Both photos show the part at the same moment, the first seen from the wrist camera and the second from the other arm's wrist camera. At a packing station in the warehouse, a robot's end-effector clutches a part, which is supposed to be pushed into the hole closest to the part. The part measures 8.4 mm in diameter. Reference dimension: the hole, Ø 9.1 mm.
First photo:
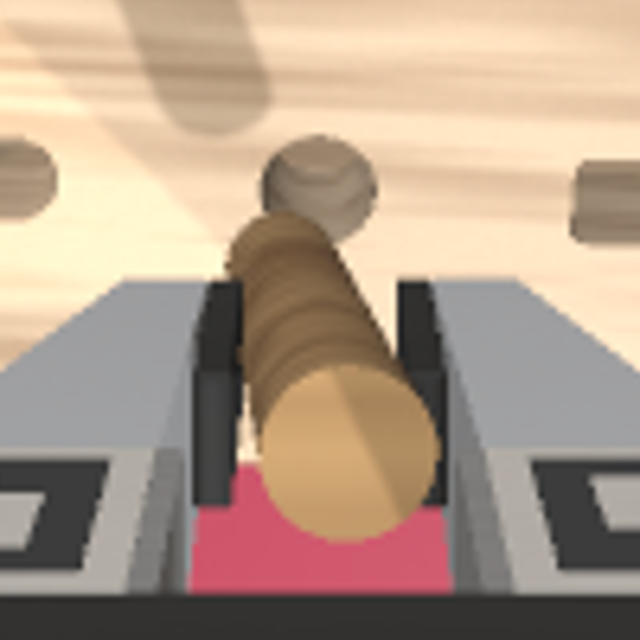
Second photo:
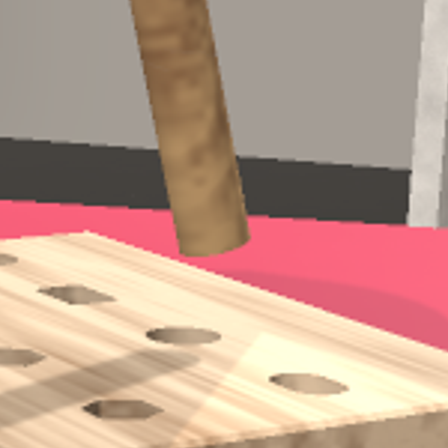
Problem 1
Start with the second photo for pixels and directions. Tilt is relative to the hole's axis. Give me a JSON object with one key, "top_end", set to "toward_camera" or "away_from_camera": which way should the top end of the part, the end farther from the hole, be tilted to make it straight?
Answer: {"top_end": "away_from_camera"}
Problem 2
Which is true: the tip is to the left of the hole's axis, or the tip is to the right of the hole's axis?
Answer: Right
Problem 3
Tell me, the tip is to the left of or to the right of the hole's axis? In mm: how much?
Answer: 3.2 mm right
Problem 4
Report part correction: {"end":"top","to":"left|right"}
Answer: {"end":"top","to":"right"}
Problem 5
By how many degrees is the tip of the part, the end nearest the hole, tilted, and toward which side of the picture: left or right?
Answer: 13.1° to the right
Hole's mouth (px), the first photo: [318, 191]
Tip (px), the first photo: [282, 268]
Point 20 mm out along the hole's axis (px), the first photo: [317, 286]
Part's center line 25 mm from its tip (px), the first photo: [300, 319]
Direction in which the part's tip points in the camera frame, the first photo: [-0.06, -0.15, 0.99]
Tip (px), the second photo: [214, 244]
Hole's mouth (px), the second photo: [183, 335]
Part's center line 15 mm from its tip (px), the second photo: [190, 119]
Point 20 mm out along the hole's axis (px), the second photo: [190, 166]
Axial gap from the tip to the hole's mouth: 11.2 mm
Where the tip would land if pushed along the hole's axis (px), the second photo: [210, 338]
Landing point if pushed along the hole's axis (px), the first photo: [284, 216]
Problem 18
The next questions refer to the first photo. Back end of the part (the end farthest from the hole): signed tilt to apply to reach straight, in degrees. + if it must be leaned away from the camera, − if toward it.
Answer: 13.8°
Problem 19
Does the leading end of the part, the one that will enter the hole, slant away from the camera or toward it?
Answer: away
